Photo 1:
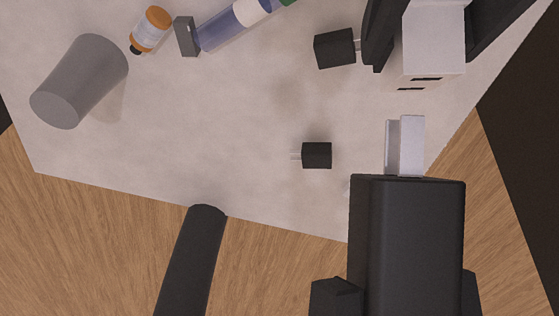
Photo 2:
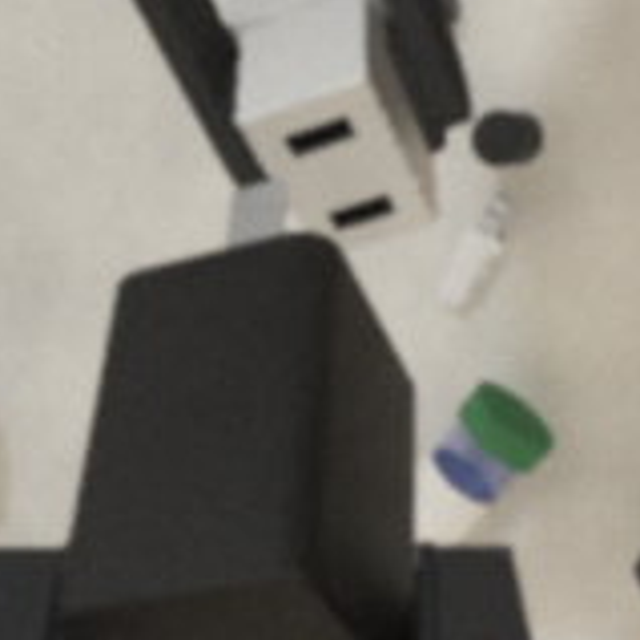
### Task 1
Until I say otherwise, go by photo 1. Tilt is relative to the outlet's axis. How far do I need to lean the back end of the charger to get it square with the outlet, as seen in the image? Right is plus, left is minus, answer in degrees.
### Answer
3.5°
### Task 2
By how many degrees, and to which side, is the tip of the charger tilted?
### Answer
3.5° to the right
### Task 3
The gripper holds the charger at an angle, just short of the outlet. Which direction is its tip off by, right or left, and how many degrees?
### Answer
Right, 3.5 degrees
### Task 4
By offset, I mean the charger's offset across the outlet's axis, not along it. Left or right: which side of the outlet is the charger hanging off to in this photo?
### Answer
left
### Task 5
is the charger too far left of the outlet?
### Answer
yes
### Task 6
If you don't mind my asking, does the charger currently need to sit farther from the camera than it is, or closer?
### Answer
farther
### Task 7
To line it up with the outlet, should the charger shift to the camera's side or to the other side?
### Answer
the other side
